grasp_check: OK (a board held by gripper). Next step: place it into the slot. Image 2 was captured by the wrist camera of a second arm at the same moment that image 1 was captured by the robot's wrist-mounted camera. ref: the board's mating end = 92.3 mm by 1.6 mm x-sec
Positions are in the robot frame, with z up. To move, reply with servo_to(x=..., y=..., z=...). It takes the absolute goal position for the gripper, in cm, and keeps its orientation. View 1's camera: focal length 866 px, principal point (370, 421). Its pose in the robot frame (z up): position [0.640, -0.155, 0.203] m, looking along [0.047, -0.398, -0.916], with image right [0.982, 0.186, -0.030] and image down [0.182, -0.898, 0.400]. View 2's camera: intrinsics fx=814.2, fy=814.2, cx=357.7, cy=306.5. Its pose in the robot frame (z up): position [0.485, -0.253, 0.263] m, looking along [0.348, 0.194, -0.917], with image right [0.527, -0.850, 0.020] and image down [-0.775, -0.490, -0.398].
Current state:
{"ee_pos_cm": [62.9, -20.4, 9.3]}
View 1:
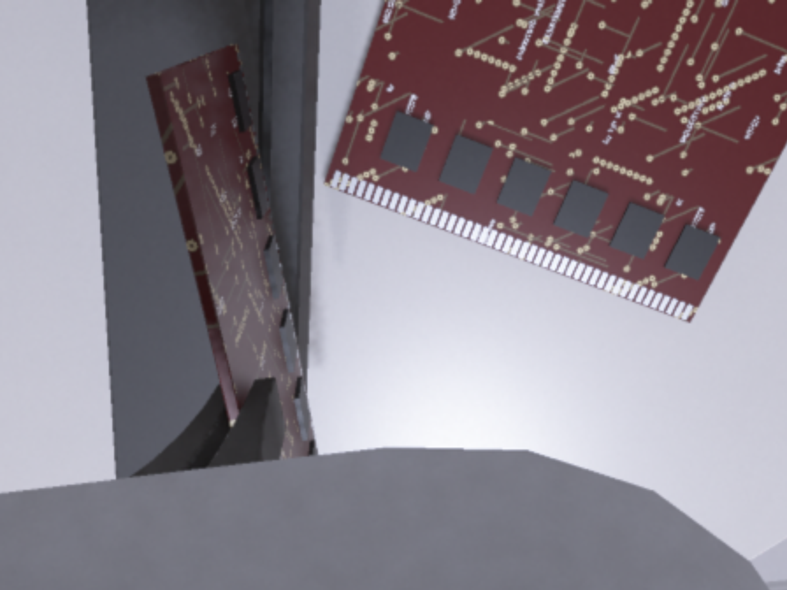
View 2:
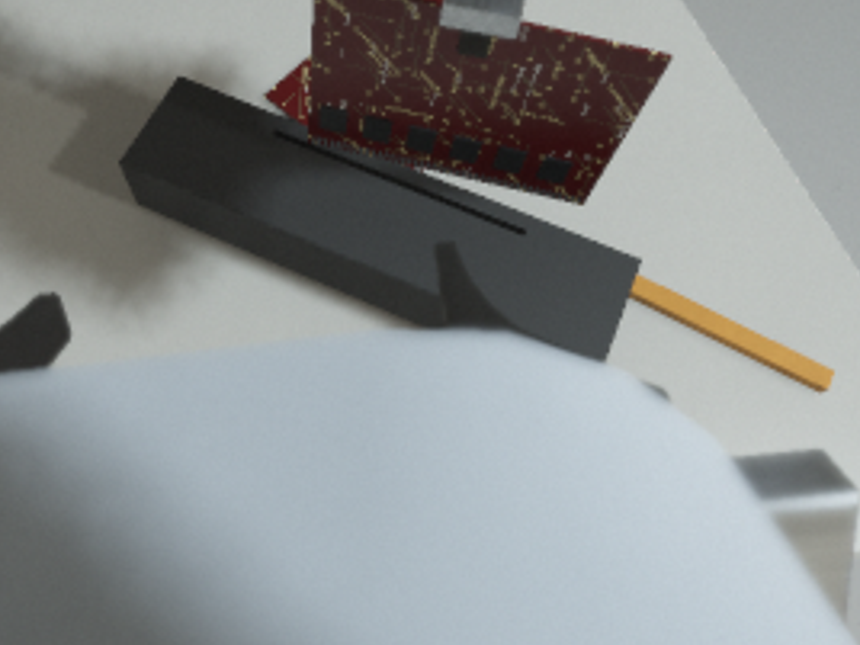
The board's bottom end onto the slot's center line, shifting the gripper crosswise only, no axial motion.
servo_to(x=62.2, y=-19.0, z=9.3)
